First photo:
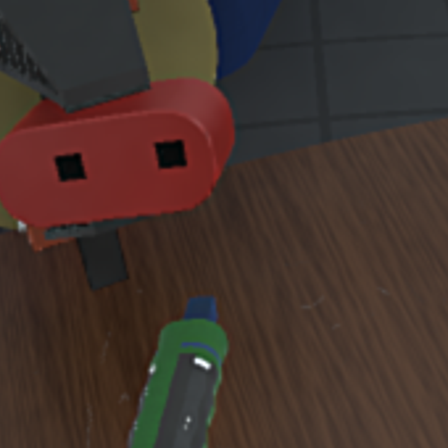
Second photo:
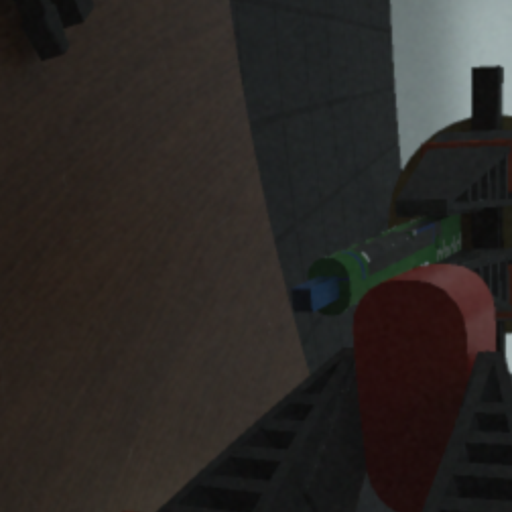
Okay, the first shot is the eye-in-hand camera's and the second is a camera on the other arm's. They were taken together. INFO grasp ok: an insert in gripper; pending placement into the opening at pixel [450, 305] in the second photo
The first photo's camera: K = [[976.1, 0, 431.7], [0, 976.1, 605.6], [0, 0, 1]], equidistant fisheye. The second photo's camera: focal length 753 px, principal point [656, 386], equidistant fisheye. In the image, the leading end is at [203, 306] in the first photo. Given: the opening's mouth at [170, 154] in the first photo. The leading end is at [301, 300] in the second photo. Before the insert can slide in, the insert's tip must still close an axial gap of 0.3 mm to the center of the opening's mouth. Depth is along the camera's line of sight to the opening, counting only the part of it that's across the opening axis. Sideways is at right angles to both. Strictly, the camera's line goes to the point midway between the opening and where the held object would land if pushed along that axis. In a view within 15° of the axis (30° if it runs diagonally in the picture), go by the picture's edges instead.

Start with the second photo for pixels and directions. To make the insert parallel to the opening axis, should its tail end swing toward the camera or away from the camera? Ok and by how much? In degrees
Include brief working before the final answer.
Leading end at [301, 300]
50 mm back along its center line: [396, 254]
If it were straight, that would be at [399, 261]
The difference has a component of 0.3 px away from the camera
At about 3.66 px/mm, that's 0.3 / 3.66 = 0.1 mm
Its tail end leans asin(0.1 / 50) = 0° that way
Answer: 0°

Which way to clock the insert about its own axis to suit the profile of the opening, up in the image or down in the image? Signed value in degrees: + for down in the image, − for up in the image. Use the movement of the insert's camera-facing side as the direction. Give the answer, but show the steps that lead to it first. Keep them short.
Across its leading end, its midline runs from [300, 288] to [303, 312]
Matched to the opening, that would run from [300, 288] to [302, 312]
So it's rolled about 1° up in the image
Answer: 1

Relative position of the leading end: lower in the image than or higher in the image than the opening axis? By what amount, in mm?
12.7 mm higher

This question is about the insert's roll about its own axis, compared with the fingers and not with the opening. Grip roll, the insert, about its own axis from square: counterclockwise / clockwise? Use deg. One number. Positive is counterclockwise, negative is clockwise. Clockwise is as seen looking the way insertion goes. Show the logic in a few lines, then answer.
Across its leading end, its midline runs from [300, 288] to [303, 312]
Square in the fingers, that would run from [300, 288] to [303, 312]
So it's rolled about 0°
Answer: 0

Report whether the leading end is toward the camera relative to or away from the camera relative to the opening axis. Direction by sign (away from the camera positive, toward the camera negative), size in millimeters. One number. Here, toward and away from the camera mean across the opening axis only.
27.6

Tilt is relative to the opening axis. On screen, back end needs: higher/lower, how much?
Lower, 2°

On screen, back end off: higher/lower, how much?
Higher, 2°
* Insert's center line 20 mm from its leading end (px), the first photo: [186, 370]
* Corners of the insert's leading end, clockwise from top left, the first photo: [189, 297], [213, 295], [217, 315], [193, 317]
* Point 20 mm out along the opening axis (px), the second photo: [481, 285]
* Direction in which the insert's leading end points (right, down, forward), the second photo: [-0.04, 0.33, -0.94]
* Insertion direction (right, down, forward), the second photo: [-0.06, 0.30, -0.95]
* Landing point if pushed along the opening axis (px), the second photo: [301, 300]
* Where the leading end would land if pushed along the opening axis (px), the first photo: [204, 305]
